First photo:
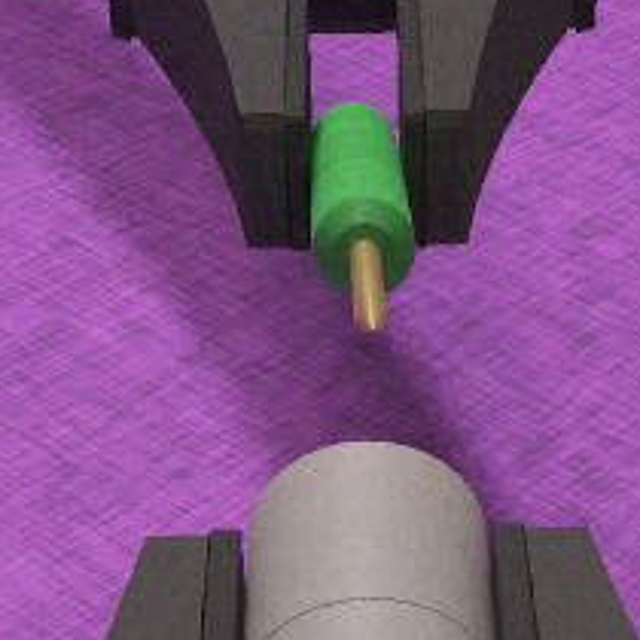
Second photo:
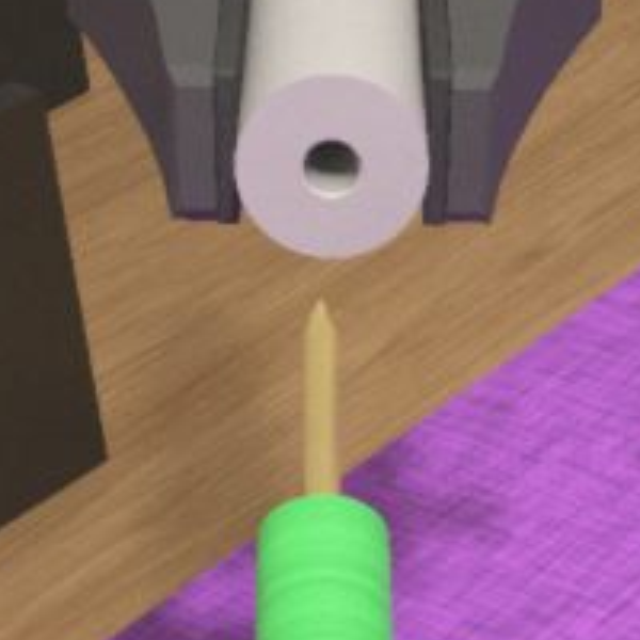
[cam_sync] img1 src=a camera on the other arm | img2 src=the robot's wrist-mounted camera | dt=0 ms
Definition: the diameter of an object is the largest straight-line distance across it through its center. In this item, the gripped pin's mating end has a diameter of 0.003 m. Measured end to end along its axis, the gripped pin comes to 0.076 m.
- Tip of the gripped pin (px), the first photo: (372, 331)
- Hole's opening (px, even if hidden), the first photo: (367, 540)
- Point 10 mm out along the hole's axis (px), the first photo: (365, 466)
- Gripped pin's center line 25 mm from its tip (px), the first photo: (364, 255)
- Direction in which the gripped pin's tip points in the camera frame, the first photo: [0.03, 0.43, -0.90]
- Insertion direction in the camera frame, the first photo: [0.02, 0.64, -0.77]
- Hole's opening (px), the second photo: (331, 168)
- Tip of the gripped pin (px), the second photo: (319, 301)
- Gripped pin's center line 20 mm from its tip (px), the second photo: (322, 471)
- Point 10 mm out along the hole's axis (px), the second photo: (331, 214)
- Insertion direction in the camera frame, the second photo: [0.00, -0.63, 0.78]
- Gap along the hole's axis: 29 mm
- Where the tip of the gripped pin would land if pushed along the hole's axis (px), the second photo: (322, 158)
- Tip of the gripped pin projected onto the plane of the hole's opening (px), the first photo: (378, 529)

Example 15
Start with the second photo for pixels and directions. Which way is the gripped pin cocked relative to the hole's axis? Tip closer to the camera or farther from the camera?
Closer

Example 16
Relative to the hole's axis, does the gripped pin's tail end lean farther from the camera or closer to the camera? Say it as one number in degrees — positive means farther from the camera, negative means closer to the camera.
14

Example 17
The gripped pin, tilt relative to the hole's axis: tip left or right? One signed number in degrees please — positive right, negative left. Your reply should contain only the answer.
-1

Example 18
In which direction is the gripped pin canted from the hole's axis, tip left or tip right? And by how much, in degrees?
1 degree left

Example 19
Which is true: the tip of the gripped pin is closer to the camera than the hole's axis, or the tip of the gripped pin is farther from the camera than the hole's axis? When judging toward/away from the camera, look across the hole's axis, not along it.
Closer

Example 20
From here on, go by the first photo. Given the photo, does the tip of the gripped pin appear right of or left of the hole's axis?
Right

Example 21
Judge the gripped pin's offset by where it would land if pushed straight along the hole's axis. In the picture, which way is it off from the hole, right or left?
right
